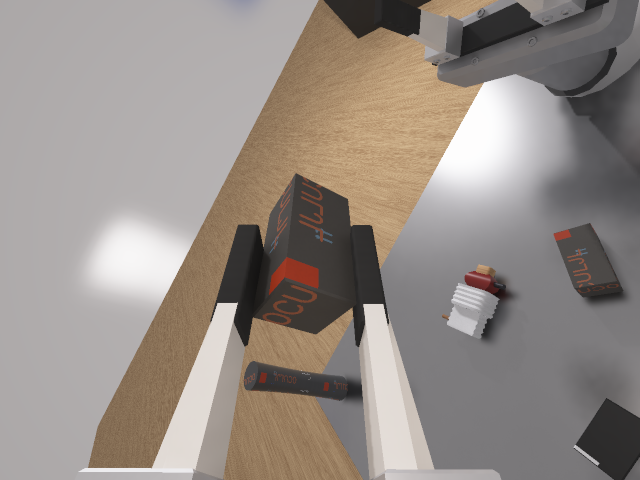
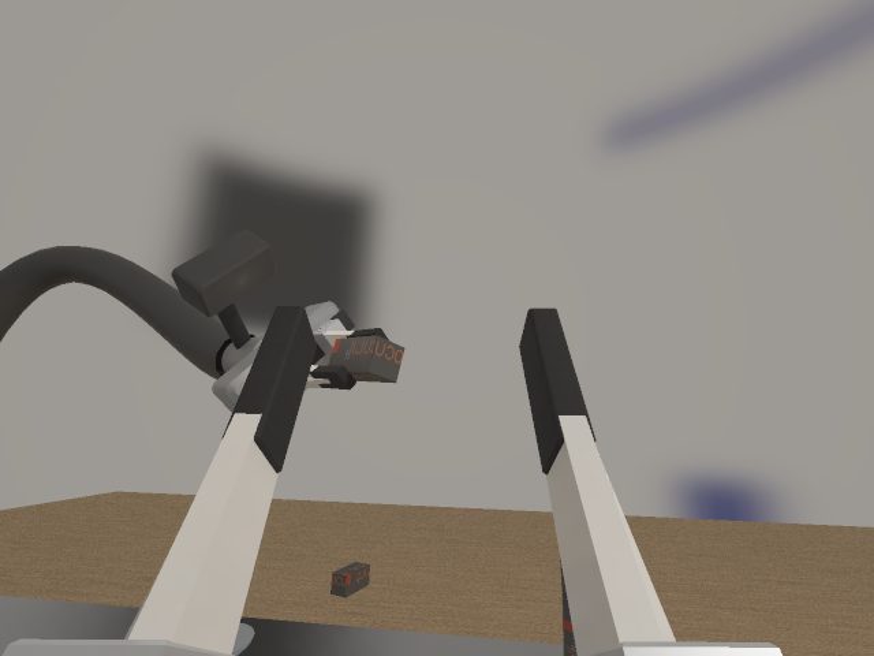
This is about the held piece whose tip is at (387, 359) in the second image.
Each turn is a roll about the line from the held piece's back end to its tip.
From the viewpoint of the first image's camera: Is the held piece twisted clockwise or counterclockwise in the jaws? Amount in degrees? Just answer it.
clockwise, 31 degrees
